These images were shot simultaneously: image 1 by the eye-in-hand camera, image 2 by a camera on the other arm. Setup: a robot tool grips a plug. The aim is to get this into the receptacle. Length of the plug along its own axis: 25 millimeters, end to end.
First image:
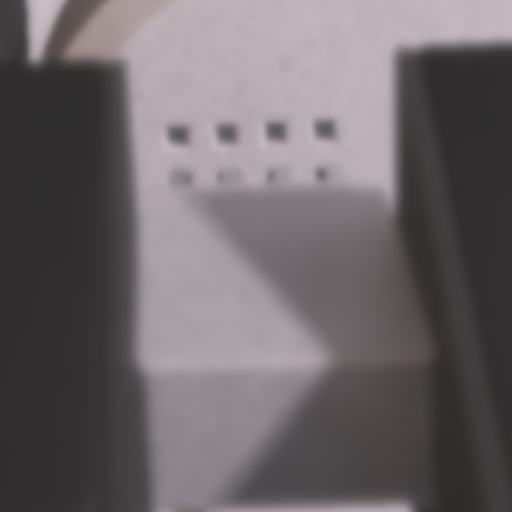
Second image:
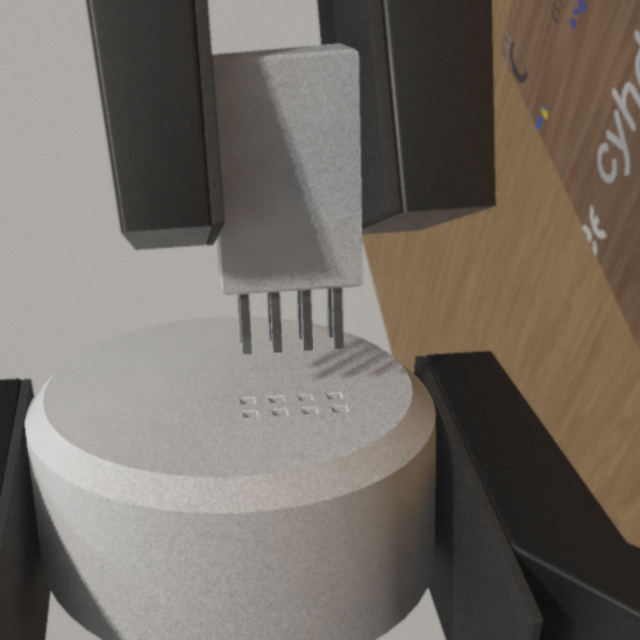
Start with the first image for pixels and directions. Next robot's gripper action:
It's lined up and straight, so guide it straight in.
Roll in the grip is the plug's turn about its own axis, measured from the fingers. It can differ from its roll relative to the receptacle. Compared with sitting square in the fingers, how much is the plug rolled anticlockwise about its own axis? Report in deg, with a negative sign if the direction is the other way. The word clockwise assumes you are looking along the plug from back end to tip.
0
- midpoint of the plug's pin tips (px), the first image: (256, 198)
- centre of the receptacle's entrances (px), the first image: (251, 158)
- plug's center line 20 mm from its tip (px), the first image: (281, 379)
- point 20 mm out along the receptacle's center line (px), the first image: (273, 320)
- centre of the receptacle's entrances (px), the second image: (293, 404)
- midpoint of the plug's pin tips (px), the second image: (290, 344)
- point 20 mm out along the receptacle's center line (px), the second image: (283, 181)
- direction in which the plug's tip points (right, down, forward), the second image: [0.09, 0.96, 0.25]
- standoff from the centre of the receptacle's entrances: 5.7 mm
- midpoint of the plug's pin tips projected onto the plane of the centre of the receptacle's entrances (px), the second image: (293, 404)
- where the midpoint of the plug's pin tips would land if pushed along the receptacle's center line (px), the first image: (251, 158)
